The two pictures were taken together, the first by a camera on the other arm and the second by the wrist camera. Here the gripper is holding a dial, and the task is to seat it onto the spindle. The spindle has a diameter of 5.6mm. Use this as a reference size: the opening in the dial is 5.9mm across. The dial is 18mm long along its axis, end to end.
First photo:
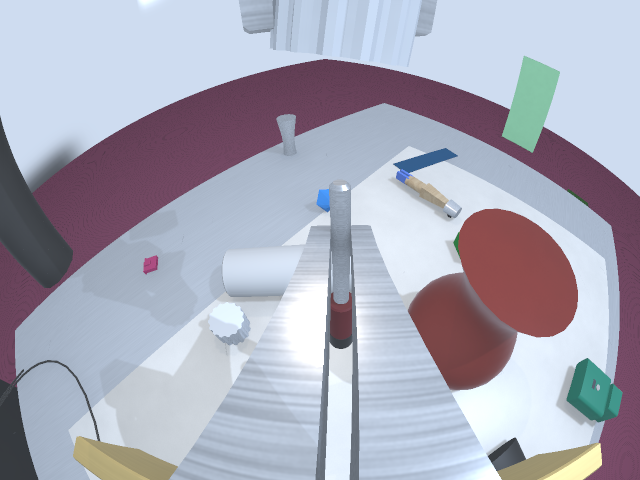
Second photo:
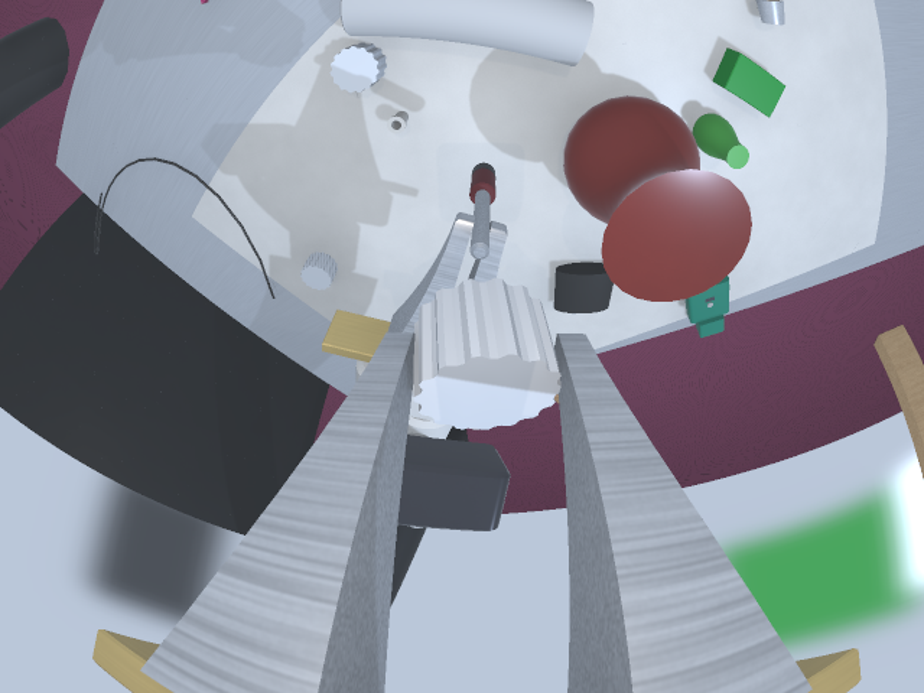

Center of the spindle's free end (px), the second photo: (479, 252)
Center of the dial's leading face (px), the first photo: (340, 52)
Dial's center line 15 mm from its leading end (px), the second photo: (487, 385)
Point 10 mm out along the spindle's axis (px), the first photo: (338, 144)

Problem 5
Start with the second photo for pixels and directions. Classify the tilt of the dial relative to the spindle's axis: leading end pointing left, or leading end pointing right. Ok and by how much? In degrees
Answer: Left, 8°
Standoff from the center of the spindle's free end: 31.2 mm
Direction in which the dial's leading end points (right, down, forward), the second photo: [-0.07, -0.79, 0.60]
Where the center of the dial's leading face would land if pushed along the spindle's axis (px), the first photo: (344, 182)
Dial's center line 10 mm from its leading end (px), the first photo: (346, 8)
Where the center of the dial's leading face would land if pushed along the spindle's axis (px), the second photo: (483, 254)
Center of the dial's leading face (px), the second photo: (480, 326)
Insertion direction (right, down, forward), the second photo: [0.07, -0.69, 0.72]
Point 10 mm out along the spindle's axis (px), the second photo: (478, 271)

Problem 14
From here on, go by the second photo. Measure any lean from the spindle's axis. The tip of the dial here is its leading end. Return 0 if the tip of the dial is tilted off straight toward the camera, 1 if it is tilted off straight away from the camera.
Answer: 0

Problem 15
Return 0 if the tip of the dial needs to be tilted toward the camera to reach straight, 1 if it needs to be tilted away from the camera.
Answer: 1
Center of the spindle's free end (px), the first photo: (339, 182)
